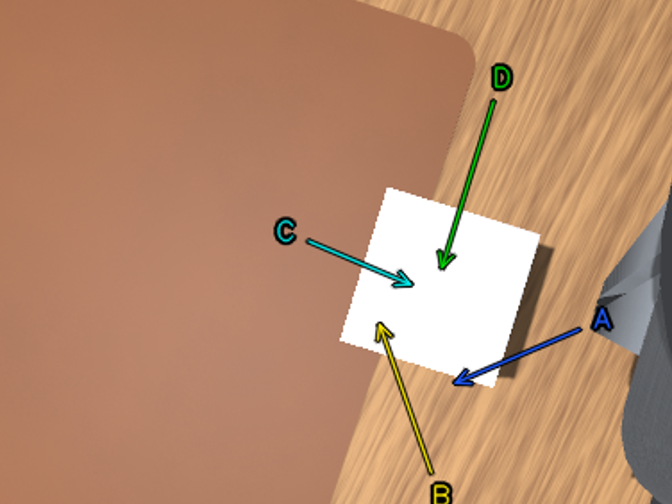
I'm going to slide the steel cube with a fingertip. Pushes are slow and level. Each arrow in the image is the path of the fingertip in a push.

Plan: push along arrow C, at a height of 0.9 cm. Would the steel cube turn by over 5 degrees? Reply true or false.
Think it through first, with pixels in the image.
The push goes from (308, 241) to (410, 284).
In the image, it goes mostly right.
The center of mass is at (436, 292).
The push's line passes through the center of mass.
Pushing right, through the center of mass, slides it with almost no turn.
Answer: false
